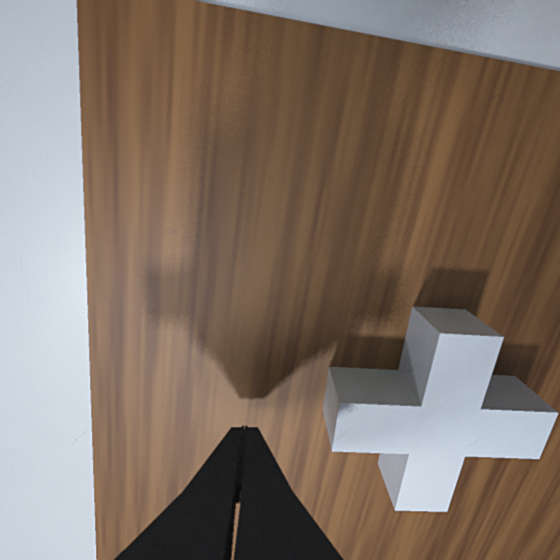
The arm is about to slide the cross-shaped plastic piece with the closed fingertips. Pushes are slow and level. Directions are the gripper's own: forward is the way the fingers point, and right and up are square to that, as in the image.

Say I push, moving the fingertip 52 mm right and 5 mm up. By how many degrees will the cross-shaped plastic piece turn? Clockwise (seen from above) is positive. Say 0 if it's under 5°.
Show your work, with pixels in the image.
The push goes from (244, 433) to (364, 422).
In the image, it goes mostly right.
The center of mass is at (429, 411). Projected to the push's height, it's at (433, 415).
The push's line passes through the center of mass.
Pushing right, through the center of mass, slides it with almost no turn.
Answer: 0

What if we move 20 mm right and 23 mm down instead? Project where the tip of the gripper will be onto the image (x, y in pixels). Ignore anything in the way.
(288, 473)
